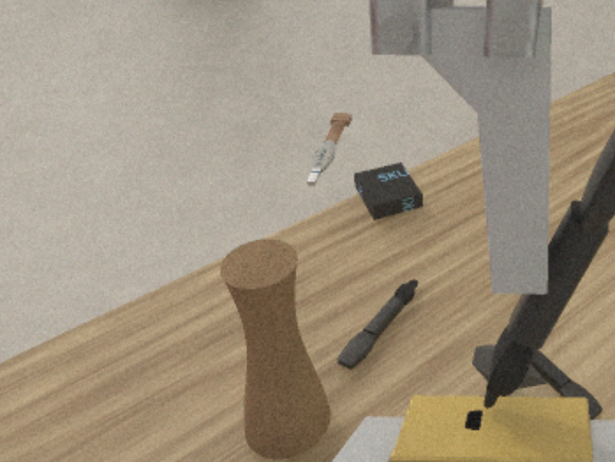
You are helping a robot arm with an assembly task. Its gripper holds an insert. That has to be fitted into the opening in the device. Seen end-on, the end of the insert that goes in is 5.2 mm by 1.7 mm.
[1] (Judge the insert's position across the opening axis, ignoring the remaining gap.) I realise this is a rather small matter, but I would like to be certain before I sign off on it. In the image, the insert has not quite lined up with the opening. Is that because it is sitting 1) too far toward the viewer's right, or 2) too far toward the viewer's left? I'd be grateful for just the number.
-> 1

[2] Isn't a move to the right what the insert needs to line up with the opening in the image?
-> No

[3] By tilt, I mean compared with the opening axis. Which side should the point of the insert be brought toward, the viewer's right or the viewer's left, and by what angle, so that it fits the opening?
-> The viewer's right, 22°

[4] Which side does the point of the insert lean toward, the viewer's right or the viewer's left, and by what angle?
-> The viewer's left, 22°

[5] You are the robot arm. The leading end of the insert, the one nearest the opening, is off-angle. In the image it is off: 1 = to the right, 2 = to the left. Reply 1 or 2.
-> 2

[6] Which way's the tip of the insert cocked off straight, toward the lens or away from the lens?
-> Away

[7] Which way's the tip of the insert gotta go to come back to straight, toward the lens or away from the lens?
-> Toward

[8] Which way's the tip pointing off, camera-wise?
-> Away from the camera.

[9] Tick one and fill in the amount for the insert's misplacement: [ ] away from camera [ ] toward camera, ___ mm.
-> Away from camera, 2.9 mm

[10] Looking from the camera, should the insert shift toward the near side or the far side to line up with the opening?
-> Near side

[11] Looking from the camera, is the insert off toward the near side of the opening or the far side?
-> Far side
